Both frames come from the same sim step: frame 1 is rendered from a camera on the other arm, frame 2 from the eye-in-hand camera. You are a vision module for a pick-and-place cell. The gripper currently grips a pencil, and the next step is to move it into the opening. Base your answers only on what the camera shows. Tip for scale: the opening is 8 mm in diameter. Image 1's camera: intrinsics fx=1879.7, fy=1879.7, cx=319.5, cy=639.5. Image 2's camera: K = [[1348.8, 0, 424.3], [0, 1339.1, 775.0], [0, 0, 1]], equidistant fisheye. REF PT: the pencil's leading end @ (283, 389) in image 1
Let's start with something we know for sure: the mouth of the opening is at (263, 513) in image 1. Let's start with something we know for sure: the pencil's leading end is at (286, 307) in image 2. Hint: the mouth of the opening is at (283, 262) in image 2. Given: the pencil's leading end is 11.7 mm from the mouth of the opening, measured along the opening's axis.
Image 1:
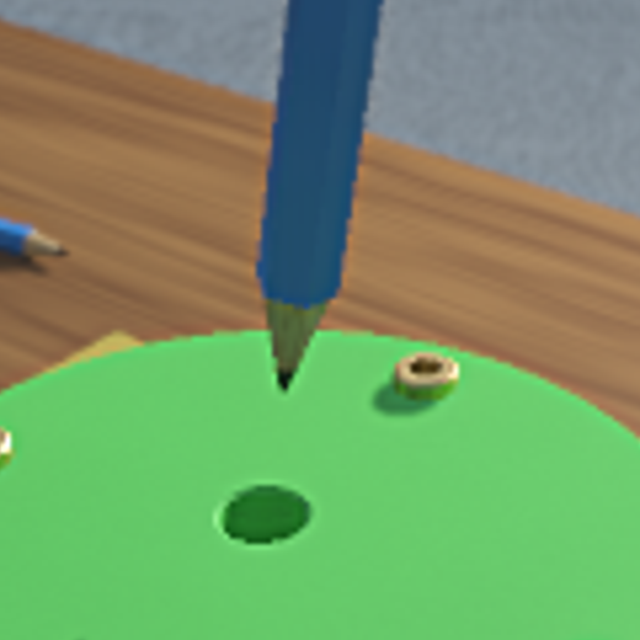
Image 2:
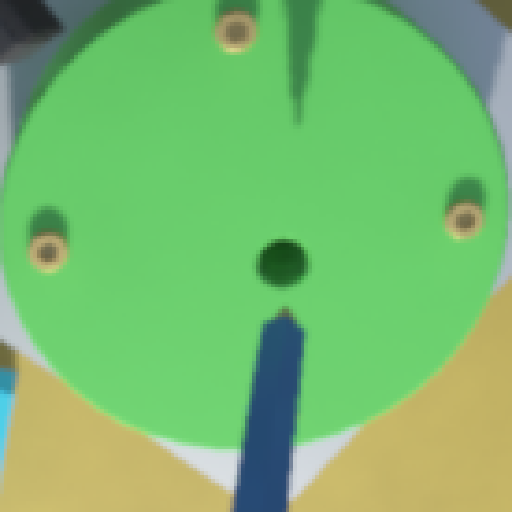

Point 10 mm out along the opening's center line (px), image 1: (256, 420)
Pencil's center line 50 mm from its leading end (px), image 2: (263, 480)
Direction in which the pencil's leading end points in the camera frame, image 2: [-0.03, -0.70, 0.72]
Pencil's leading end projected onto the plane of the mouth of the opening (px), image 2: (278, 281)
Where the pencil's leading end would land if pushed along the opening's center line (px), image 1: (289, 498)

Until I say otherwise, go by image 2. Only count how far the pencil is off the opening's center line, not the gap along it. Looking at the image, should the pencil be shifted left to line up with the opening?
No

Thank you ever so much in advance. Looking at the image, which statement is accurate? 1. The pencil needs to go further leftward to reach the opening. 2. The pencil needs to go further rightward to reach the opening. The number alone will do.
2

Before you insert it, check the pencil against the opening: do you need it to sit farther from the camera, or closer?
Closer

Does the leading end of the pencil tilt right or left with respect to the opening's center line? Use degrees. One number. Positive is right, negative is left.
9

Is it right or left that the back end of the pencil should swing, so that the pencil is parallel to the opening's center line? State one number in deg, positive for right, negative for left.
9

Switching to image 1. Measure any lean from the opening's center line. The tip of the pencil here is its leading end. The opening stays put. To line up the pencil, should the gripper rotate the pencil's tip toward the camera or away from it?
Rotate the tip 3° toward the camera.

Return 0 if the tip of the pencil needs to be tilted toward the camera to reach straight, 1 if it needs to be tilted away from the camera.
0

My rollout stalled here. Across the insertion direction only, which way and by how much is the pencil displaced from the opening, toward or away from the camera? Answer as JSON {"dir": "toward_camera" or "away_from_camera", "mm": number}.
{"dir": "away_from_camera", "mm": 2.1}

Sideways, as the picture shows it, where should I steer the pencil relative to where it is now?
Further left

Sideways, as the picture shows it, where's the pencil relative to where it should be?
Too far right
